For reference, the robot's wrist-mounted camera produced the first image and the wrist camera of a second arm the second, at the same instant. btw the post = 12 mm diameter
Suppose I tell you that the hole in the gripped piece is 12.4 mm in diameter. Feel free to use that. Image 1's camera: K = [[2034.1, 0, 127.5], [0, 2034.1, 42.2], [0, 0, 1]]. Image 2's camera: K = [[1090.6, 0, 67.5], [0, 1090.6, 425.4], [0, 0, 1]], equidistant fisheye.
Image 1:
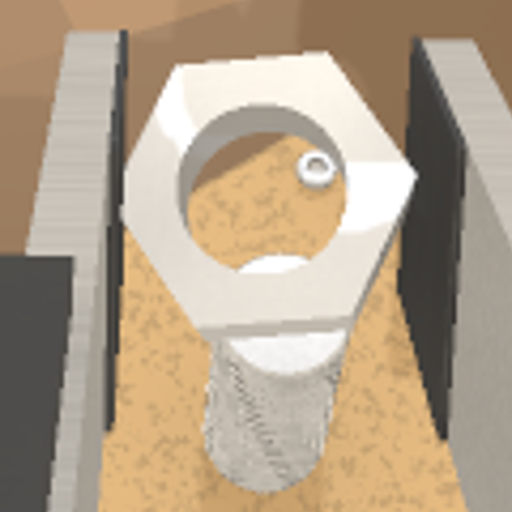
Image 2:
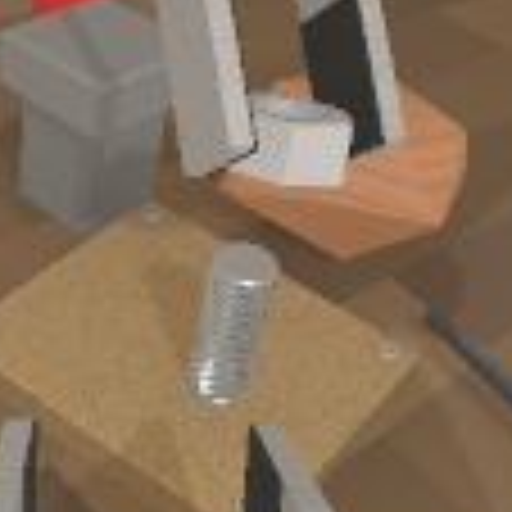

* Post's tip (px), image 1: (283,312)
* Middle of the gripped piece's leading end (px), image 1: (268,210)
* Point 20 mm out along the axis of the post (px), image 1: (300,208)
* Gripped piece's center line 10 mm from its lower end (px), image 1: (262,188)
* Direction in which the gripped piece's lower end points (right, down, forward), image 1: [0.11, 0.24, 0.96]
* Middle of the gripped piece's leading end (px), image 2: (280,168)
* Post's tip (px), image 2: (246,262)
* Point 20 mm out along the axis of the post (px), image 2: (268,167)
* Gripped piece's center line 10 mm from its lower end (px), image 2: (290,109)
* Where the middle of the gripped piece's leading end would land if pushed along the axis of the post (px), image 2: (258,260)
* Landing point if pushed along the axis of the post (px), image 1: (255,313)

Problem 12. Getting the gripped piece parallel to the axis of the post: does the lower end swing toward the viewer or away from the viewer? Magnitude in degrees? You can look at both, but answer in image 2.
17.9° away

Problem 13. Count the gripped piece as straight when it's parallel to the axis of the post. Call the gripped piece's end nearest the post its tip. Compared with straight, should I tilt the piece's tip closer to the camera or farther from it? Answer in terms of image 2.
Farther from the camera.

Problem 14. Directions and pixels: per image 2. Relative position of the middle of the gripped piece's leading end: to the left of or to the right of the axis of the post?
Right

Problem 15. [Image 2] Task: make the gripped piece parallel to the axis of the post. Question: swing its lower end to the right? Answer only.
No

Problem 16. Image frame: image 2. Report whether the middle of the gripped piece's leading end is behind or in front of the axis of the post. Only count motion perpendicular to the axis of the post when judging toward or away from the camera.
Behind

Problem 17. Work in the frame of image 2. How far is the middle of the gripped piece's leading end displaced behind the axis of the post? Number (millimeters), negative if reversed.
1.4

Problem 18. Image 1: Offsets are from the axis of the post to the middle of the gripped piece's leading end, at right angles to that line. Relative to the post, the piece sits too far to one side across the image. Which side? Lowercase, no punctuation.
left
